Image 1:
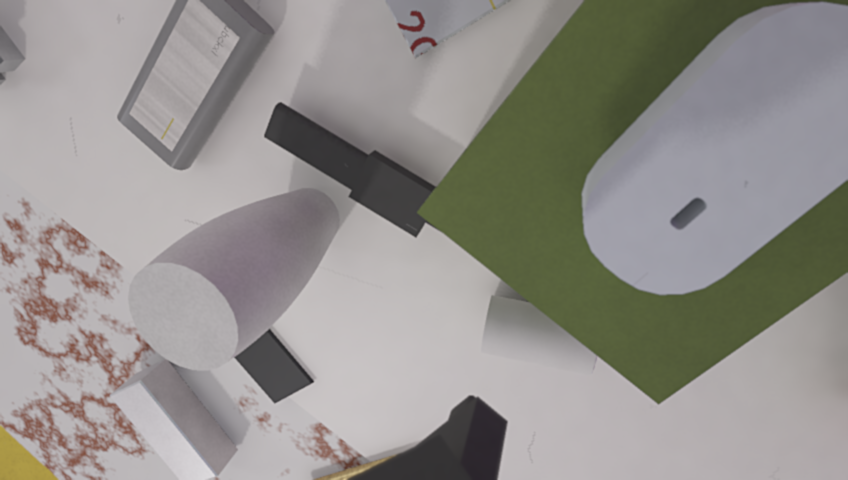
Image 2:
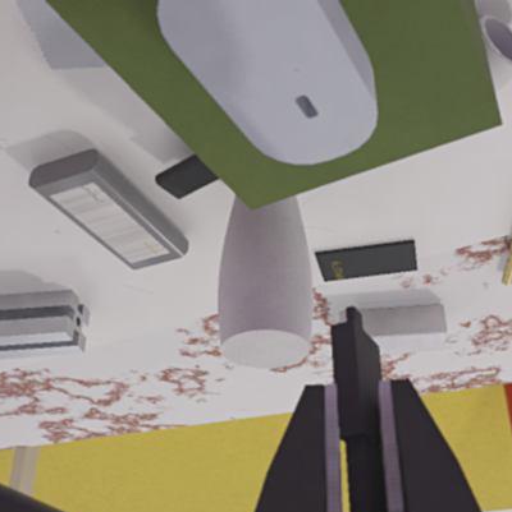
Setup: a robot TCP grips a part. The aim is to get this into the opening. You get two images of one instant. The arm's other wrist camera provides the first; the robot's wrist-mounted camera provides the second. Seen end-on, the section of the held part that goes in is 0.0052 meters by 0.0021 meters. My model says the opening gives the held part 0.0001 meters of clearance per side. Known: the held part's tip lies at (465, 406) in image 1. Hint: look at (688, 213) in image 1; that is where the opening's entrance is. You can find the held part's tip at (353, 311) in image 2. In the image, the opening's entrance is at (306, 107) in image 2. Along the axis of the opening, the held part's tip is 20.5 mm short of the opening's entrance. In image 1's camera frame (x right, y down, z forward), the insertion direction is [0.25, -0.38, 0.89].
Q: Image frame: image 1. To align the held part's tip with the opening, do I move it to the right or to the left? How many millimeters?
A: 31 mm right
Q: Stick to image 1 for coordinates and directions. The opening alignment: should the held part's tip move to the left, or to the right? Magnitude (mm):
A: 31 mm right
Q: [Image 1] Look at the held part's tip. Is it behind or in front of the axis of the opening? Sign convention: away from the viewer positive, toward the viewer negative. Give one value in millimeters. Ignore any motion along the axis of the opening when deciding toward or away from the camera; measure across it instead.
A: 20
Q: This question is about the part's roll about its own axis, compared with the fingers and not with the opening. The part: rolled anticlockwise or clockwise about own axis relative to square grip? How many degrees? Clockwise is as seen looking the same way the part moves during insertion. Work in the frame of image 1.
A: 20° anticlockwise
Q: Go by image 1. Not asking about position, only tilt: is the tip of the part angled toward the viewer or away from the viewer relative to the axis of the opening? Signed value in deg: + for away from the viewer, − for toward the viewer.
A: -1
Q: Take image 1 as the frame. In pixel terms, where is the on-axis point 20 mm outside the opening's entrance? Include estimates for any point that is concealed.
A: (724, 274)
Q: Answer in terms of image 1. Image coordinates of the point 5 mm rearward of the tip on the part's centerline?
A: (458, 432)
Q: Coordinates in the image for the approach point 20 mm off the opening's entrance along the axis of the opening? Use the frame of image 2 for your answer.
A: (310, 199)
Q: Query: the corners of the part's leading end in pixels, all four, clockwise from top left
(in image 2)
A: (344, 307), (353, 304), (363, 315), (353, 317)
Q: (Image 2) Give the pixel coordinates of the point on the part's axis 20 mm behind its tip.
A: (361, 403)
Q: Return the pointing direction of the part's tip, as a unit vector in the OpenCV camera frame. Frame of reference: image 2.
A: [-0.07, -0.88, 0.46]
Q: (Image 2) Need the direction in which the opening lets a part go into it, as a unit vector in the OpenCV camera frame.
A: [-0.07, -0.87, 0.49]
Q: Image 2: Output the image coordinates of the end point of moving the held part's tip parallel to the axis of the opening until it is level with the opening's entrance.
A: (347, 229)
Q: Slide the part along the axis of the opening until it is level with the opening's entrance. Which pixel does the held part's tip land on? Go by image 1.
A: (486, 328)
